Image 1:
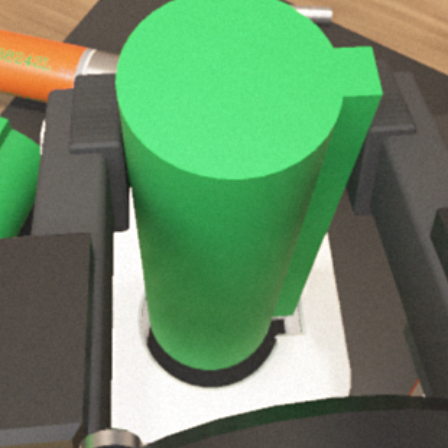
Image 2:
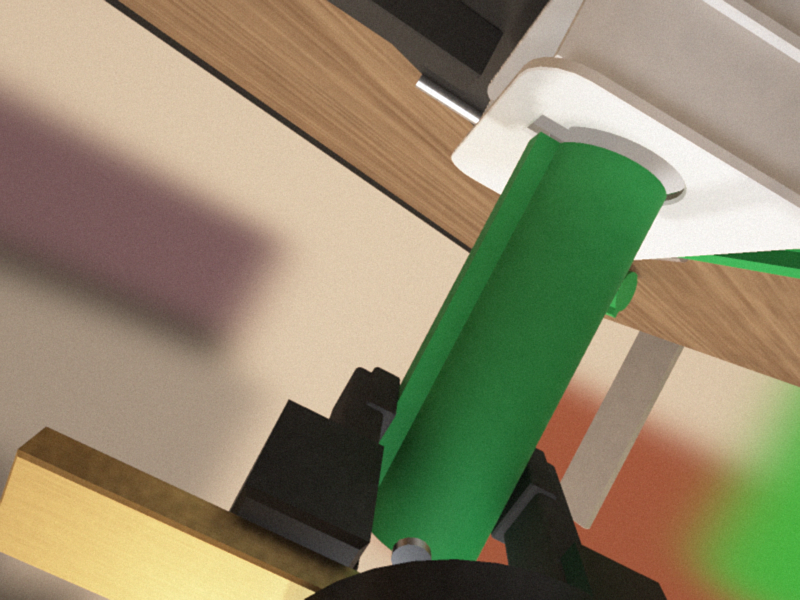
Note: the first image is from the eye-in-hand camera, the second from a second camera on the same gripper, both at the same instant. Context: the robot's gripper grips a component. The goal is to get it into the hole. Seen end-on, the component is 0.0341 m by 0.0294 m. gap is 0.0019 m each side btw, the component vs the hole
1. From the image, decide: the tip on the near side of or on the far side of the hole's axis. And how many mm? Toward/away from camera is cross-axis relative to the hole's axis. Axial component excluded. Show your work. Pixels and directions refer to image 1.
Image 1: tip at [210, 306], hole at [211, 315]
Image 2: tip at [604, 176], hole at [610, 168]
Let g be the gap along the axis, d the offset away from image 1's camera, and s the offset to the right in image 1
s ≈ -0.4 mm
In image 1 it looks 2.0 mm out along the axis: 0.29 g + 0.96 d = 2.0
In image 2 it looks 2.1 mm out along the axis: 0.93 g + 0.33 d - 0.18 s = 2.1
Solving: g = 1.6 mm, d = 1.6 mm
So: far side, 1.6 mm
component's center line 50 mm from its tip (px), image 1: [217, 221]
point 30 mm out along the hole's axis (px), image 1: [215, 271]
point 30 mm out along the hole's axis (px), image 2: [551, 281]
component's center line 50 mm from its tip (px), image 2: [506, 361]
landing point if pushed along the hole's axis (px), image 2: [607, 170]
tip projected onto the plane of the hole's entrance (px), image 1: [210, 308]
